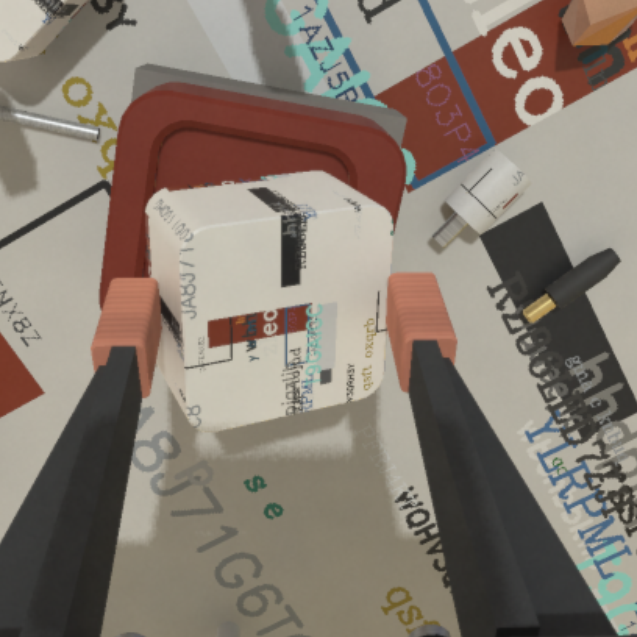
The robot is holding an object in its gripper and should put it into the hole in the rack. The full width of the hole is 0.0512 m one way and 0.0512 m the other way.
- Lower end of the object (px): (246, 273)
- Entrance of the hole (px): (243, 234)
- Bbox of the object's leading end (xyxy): [142, 167, 338, 378]
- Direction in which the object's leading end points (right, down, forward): [-0.39, -0.39, 0.84]
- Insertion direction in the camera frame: [-0.02, -0.32, 0.95]
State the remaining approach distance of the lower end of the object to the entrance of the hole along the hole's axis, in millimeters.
Hard to tell from nearly end-on: roughly 18 to 41 mm. A side view would settle it.
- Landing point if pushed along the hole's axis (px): (249, 245)
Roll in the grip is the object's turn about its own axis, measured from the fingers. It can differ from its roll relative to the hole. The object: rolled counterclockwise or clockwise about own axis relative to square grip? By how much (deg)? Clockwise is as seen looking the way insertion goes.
Clockwise, 1.2°
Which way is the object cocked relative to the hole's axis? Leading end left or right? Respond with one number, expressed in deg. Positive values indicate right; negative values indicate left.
-21.9
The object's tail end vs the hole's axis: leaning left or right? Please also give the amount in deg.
Right, 21.9°
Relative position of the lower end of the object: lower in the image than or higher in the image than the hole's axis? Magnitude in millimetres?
Lower, 3.0 mm
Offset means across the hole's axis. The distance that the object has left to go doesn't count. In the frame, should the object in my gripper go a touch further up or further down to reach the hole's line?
up
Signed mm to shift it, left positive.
1.4 mm
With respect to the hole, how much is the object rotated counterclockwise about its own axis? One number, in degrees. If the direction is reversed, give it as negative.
11.1
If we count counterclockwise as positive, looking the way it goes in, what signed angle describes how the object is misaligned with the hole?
11.1°
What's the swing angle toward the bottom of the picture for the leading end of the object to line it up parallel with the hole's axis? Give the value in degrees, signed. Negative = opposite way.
5.6
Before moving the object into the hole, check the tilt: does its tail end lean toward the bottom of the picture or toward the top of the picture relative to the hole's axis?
Down
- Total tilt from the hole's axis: 22.7°
